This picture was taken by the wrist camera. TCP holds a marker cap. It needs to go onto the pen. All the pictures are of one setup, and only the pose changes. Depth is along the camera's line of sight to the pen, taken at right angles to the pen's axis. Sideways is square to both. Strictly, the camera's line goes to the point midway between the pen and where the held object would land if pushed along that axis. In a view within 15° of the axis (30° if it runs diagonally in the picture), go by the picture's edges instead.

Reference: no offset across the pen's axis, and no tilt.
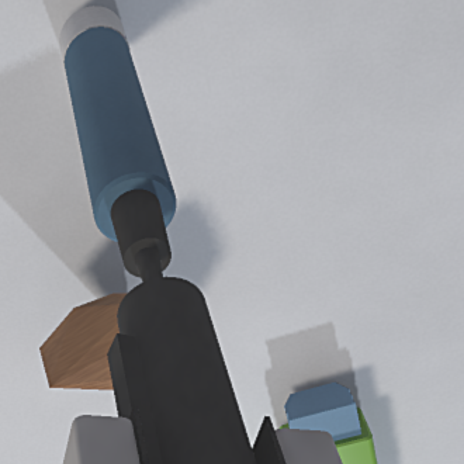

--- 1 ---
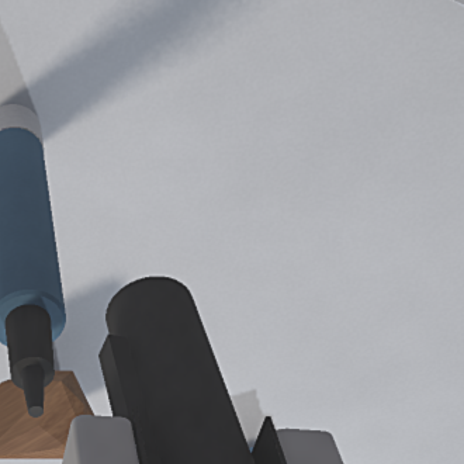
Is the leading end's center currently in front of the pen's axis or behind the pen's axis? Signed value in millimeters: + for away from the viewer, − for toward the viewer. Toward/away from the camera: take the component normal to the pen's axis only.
-15.4
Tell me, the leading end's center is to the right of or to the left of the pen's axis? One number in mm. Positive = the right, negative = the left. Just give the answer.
17.8
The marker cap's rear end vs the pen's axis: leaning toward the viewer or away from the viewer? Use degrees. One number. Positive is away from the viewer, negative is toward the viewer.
0.8

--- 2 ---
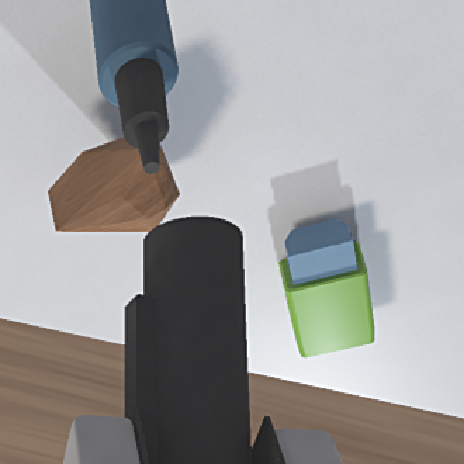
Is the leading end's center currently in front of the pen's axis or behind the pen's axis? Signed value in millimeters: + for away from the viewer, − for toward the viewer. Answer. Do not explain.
-10.8
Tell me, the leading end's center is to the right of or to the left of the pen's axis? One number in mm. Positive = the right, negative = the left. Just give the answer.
3.7
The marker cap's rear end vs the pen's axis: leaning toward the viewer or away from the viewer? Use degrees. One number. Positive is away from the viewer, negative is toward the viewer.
18.1

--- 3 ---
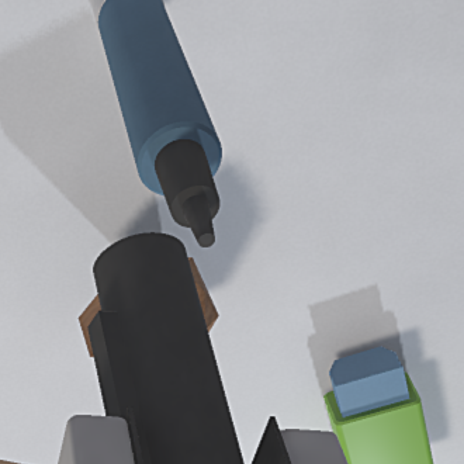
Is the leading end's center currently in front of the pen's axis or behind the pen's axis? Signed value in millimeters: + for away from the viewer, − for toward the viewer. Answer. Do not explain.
-6.5
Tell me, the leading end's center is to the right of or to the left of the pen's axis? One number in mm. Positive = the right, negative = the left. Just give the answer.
-8.9
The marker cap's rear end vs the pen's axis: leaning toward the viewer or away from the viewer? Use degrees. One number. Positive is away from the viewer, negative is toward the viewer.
20.9

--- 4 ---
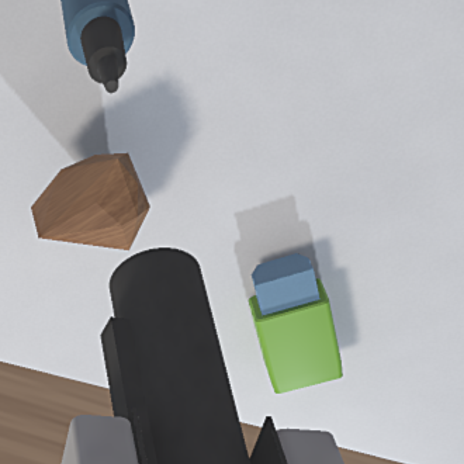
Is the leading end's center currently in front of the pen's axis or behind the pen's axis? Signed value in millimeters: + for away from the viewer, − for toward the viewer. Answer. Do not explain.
1.4
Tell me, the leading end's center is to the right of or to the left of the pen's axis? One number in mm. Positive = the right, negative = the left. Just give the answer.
0.1
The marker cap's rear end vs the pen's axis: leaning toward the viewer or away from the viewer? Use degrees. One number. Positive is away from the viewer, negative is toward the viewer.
12.9

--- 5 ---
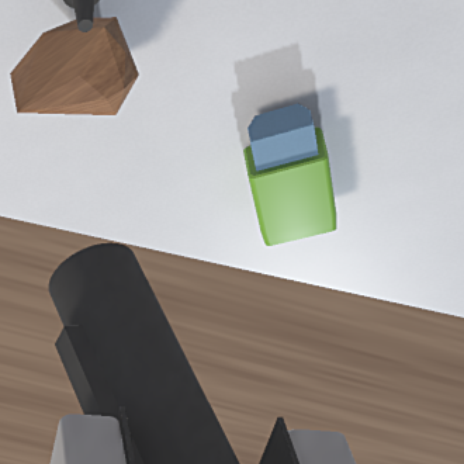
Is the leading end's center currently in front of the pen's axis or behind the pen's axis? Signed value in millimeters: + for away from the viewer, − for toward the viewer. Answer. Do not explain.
1.9
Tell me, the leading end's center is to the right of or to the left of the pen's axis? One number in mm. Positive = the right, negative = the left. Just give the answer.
-1.6
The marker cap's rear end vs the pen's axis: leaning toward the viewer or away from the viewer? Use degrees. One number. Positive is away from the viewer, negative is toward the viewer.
4.5
